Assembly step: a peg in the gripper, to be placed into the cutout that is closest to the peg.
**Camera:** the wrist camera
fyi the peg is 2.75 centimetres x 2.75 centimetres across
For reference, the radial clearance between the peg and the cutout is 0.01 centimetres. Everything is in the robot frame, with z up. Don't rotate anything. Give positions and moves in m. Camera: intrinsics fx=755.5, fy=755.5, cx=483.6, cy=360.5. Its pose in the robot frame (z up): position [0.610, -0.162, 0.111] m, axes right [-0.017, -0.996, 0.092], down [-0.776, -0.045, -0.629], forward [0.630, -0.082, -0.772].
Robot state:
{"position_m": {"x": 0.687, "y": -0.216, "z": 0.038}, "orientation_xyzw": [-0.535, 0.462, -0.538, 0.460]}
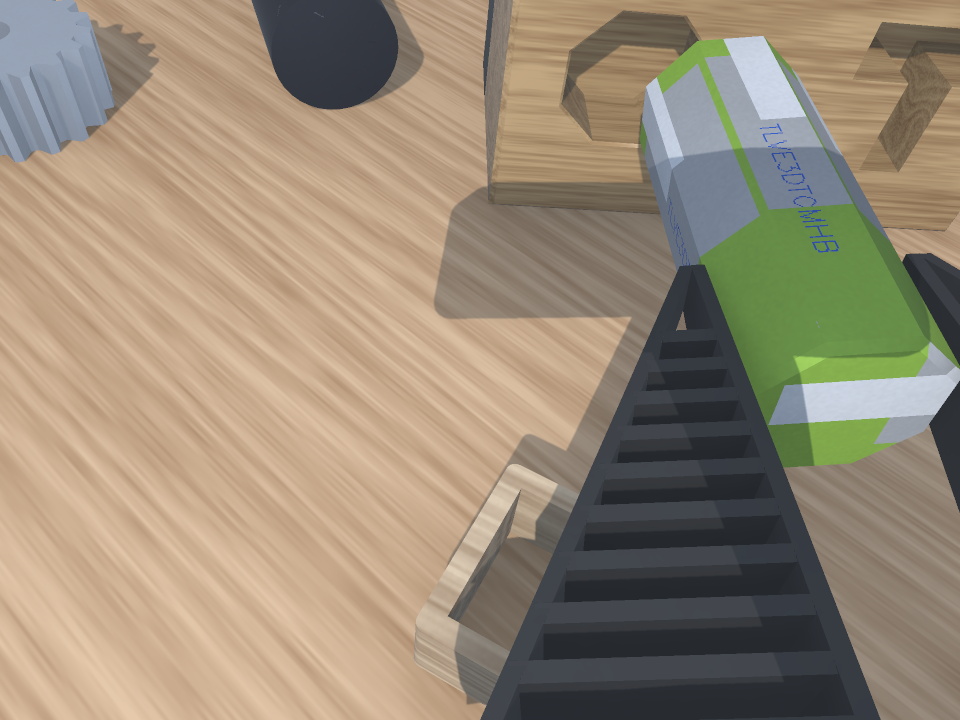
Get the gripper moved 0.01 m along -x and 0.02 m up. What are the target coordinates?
{"x": 0.677, "y": -0.216, "z": 0.058}

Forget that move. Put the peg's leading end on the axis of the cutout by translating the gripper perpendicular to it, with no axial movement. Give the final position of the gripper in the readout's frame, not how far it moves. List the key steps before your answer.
Now at {"x": 0.687, "y": -0.216, "z": 0.038}
Move by {"x": 0.000, "y": 0.013, "z": -0.003}
x: 0.687 + 0.000 = 0.687
y: -0.216 + 0.013 = -0.203
z: 0.038 - 0.003 = 0.035
So: {"x": 0.687, "y": -0.203, "z": 0.035}

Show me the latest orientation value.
[-0.535, 0.462, -0.538, 0.460]
